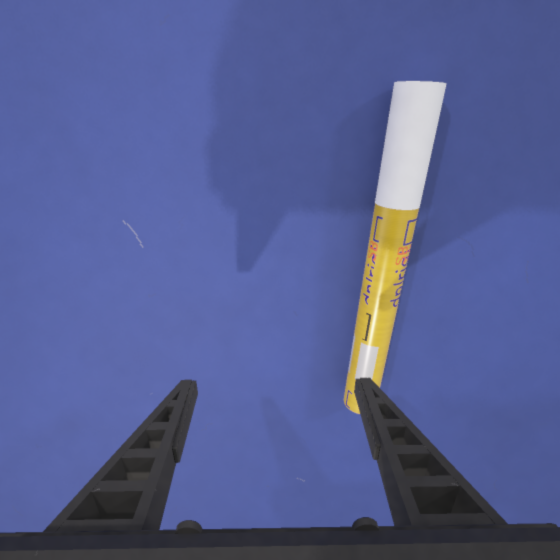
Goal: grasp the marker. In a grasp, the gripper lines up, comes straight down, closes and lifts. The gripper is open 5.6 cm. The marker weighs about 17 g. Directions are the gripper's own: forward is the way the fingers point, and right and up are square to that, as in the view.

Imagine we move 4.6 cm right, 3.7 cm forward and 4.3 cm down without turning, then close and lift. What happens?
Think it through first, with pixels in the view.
Open fingertips: (311, 398) and (422, 396)
Their height above the table: 0.6 cm
Way in: clear.
The fingers overlap it by 1.0 cm from their tips.
Width at the pads: 1.5 cm
Once gripped, the pads press on it head-on.
Weight: about 17 g
Center of mass: (383, 275), 6.9 cm horizontally from the middle of where it's gripped
The pads can hold that.
Answer: It's held firmly, and lifts cleanly.

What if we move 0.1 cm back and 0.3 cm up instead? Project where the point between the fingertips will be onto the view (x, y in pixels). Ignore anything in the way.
(276, 381)

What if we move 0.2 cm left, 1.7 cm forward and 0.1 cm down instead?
(270, 357)
